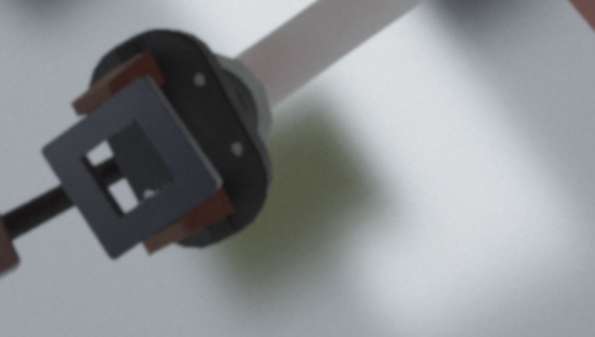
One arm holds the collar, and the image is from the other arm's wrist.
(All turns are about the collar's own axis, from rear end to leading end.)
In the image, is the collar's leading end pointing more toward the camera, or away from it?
Toward

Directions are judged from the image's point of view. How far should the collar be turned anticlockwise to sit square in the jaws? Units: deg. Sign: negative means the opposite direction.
-6

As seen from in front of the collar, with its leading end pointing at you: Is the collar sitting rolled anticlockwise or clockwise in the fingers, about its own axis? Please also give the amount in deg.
Anticlockwise, 6°
